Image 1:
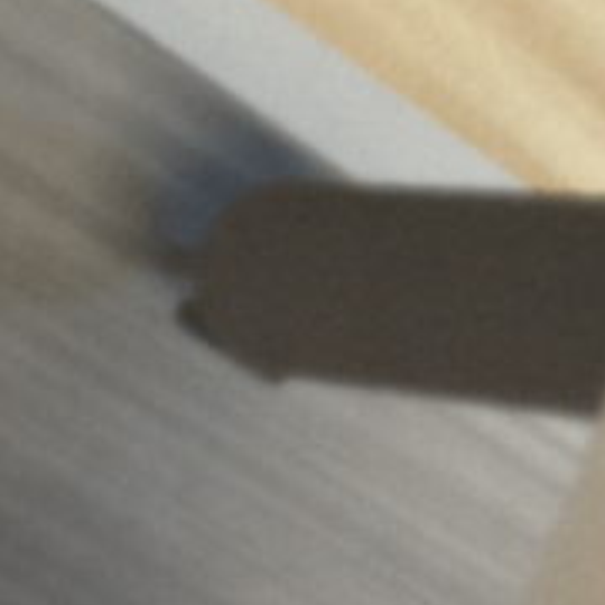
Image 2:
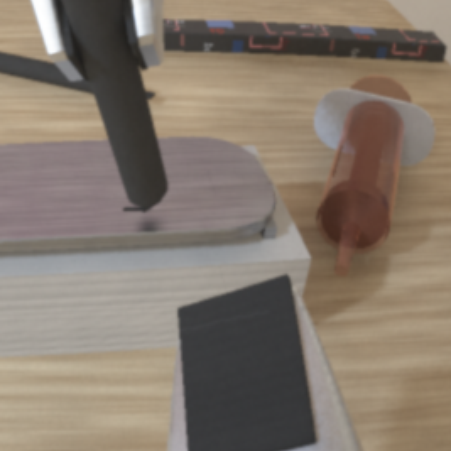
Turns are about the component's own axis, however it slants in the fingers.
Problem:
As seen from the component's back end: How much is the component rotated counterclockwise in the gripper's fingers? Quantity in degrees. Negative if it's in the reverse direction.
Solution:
31
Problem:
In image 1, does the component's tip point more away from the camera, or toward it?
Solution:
away
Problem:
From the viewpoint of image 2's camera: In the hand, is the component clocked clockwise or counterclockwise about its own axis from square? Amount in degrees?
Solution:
31° counterclockwise
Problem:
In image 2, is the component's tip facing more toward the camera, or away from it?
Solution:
away
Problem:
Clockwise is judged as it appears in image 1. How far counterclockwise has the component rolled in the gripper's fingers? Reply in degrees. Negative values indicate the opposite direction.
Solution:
31
